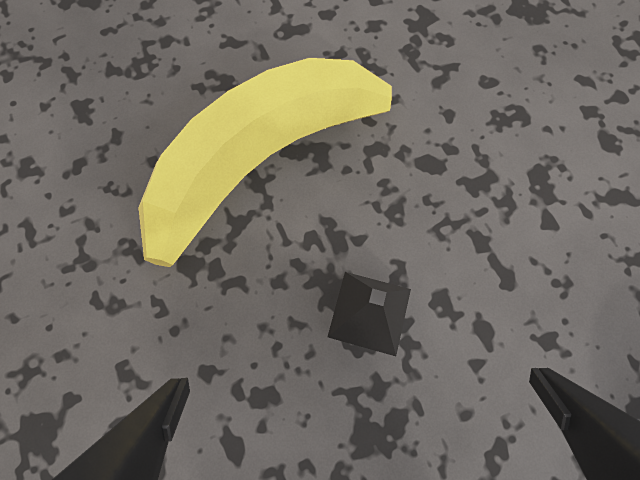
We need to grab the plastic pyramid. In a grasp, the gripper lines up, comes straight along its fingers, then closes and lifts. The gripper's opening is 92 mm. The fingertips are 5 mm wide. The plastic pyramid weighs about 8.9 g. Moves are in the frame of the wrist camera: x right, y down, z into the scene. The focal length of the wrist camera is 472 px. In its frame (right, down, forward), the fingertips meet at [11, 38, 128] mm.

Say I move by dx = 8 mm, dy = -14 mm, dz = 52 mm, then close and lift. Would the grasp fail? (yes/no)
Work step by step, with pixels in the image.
Open fingertips: [248, 305] and [489, 298]
Their height above the table: 16 mm
Way in: clear.
The fingers overlap it by 12 mm from their tips.
Width at the pads: 17 mm
Once gripped, the pads press on it about 25° from head-on.
Weight: about 8.9 g
Center of mass: [371, 308]
The pads can hold that.
Answer: no

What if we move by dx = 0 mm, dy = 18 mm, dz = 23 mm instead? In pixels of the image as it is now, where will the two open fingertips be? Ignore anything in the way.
[209, 419] and [497, 411]

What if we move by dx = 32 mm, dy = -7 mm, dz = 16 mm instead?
[309, 344] and [612, 336]

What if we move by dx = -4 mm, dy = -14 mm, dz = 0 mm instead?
[175, 332] and [515, 322]
